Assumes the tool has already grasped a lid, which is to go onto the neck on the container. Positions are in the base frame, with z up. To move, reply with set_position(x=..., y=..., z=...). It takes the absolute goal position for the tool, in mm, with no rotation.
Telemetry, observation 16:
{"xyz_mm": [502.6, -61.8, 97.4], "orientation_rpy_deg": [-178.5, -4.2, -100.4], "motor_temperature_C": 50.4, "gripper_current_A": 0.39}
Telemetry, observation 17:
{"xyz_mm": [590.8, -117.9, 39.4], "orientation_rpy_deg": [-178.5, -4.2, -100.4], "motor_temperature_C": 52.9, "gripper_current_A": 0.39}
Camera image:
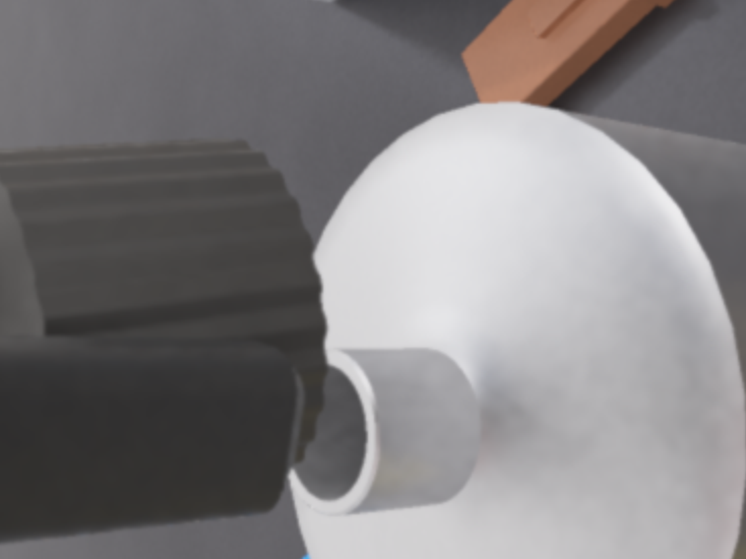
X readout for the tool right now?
590.8

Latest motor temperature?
52.9 C

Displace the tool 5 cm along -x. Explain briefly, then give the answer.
Now at [590.8, -117.9, 39.4]
Move by [-50.0, 0.0, 0.0]
x: 590.8 - 50.0 = 540.8
y: -117.9 + 0.0 = -117.9
z: 39.4 + 0.0 = 39.4
So: set_position(x=540.8, y=-117.9, z=39.4)

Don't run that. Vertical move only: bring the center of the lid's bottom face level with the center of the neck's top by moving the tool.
set_position(x=590.8, y=-117.9, z=23.1)
